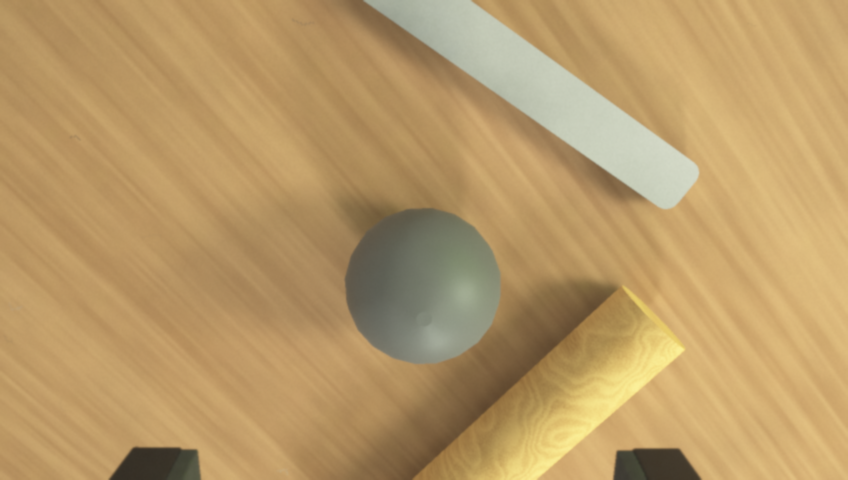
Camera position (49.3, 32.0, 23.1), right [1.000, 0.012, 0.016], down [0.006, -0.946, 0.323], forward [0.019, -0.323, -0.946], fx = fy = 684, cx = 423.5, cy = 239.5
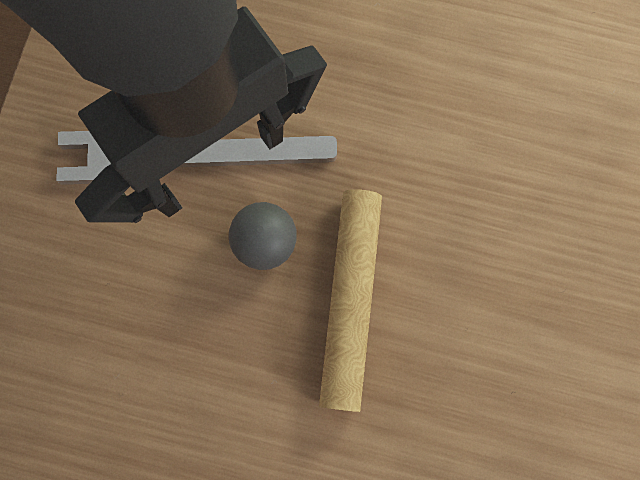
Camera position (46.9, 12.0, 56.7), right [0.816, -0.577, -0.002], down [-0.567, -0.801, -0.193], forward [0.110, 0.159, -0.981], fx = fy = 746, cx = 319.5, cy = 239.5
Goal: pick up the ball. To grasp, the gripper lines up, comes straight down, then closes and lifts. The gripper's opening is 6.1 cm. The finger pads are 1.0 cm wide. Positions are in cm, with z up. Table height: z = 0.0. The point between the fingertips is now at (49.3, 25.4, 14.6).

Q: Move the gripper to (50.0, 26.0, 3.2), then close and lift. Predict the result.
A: A finger catches its edge, and pushes it aside.
